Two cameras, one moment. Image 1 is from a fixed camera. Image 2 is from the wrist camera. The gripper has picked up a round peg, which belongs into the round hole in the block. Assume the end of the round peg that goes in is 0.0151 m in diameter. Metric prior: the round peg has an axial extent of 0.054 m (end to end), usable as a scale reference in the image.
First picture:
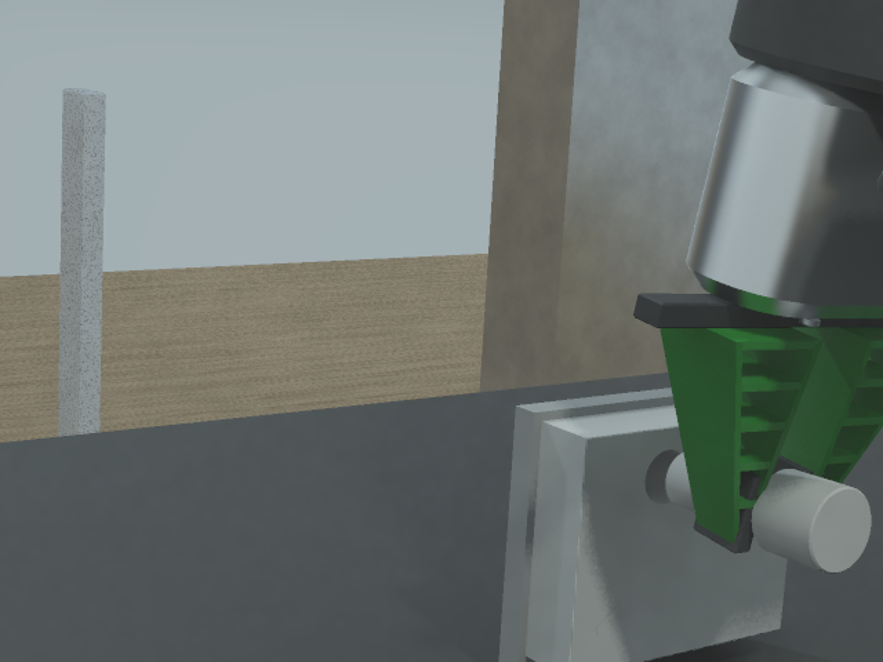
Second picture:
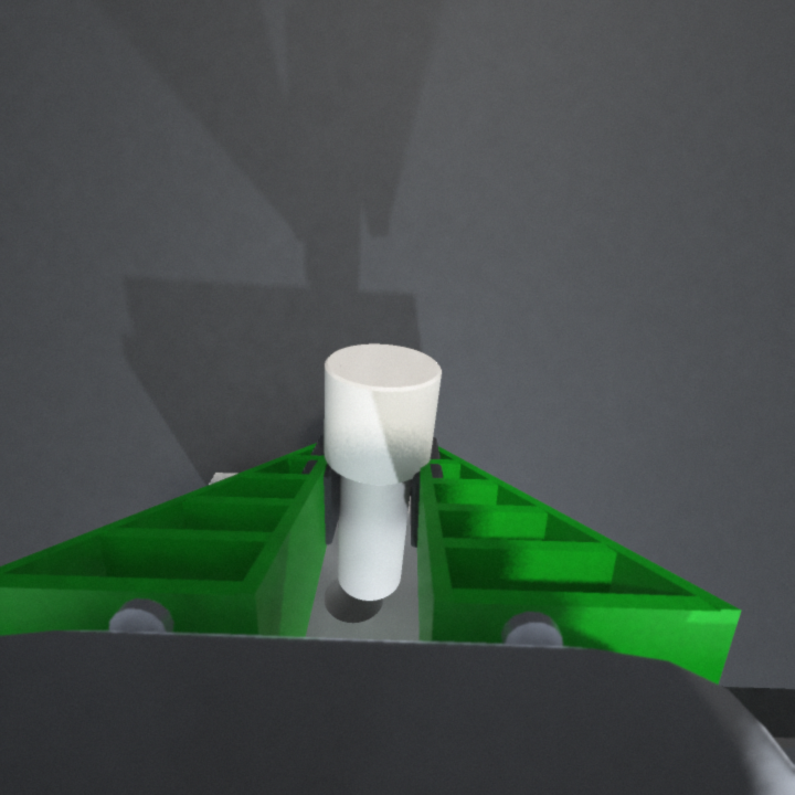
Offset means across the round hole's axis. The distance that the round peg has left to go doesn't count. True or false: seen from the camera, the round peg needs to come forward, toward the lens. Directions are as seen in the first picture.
False
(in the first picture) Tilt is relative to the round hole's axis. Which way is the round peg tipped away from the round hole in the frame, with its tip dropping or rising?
dropping
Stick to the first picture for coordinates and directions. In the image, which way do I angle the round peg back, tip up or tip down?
Tip up
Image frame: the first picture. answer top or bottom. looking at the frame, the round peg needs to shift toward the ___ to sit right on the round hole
bottom
